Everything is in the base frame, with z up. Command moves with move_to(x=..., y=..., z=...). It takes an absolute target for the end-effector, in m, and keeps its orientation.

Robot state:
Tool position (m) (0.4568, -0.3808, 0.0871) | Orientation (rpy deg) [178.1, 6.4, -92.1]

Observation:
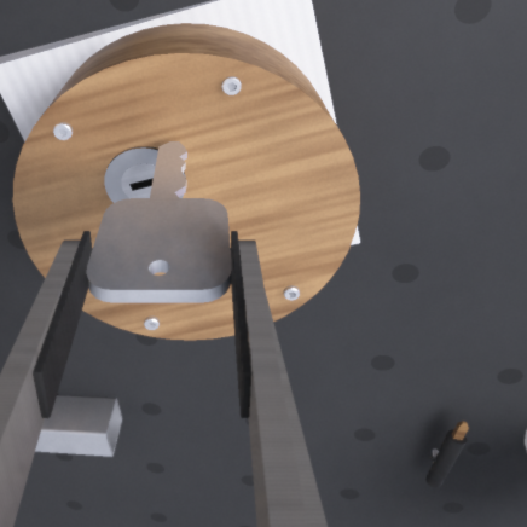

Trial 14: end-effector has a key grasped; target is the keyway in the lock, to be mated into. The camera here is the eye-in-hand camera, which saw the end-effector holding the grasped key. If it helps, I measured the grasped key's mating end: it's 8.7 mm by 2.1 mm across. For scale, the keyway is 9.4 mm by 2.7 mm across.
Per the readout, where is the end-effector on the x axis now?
0.4568 m
